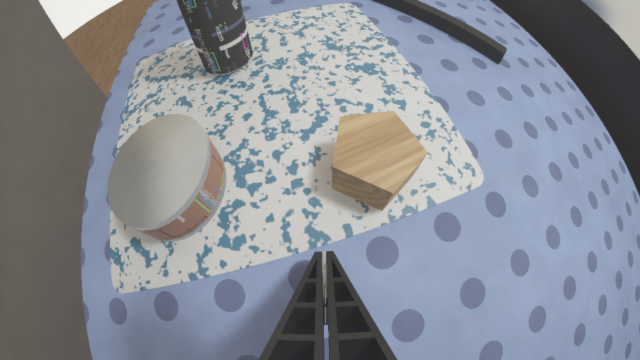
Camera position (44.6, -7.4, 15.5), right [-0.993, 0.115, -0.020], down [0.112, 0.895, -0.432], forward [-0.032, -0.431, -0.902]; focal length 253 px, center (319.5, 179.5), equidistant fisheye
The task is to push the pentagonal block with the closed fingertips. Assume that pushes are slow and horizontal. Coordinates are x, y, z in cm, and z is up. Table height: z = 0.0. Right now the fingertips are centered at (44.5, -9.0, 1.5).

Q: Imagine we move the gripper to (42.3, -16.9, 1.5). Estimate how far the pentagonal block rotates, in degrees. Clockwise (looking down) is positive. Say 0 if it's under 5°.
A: 49

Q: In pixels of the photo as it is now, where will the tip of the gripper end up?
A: (342, 140)

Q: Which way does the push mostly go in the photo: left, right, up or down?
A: up

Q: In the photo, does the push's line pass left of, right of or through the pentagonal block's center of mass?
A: Left of it
